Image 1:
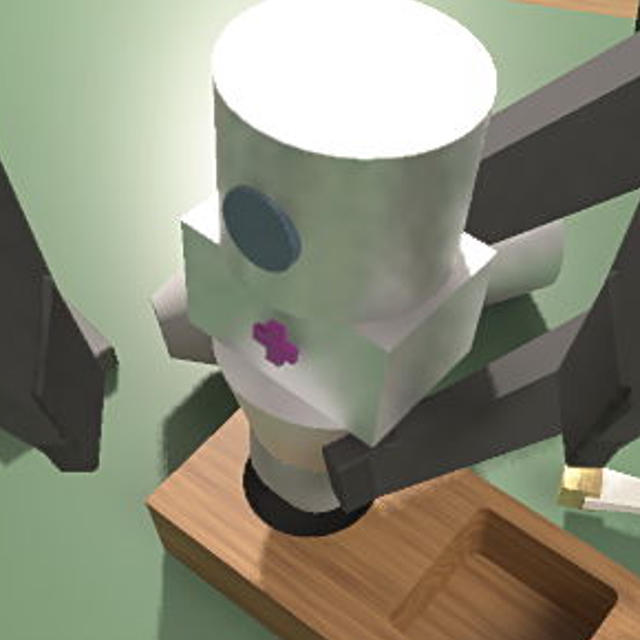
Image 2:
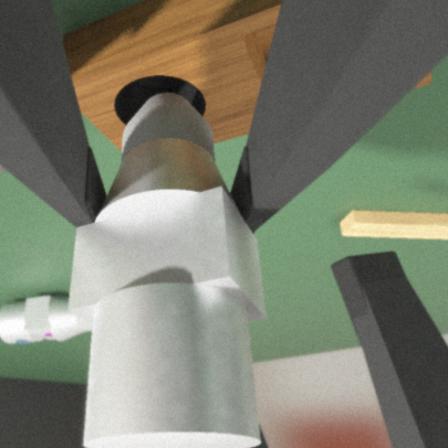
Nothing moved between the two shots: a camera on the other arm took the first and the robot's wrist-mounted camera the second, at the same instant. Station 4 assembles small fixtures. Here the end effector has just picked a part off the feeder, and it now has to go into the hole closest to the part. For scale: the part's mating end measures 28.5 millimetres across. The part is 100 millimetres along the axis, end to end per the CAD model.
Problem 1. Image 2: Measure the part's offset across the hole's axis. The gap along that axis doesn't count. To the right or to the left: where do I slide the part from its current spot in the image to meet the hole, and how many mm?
To the left, 2 mm
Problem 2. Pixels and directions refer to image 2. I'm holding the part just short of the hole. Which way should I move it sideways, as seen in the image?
Left.
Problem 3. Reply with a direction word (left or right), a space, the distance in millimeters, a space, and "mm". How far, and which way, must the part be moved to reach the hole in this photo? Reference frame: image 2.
left 2 mm
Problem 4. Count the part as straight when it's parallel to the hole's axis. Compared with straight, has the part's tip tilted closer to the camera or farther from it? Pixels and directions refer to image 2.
Farther from the camera.
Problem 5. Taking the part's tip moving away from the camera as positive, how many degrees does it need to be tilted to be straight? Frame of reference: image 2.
-6.6°
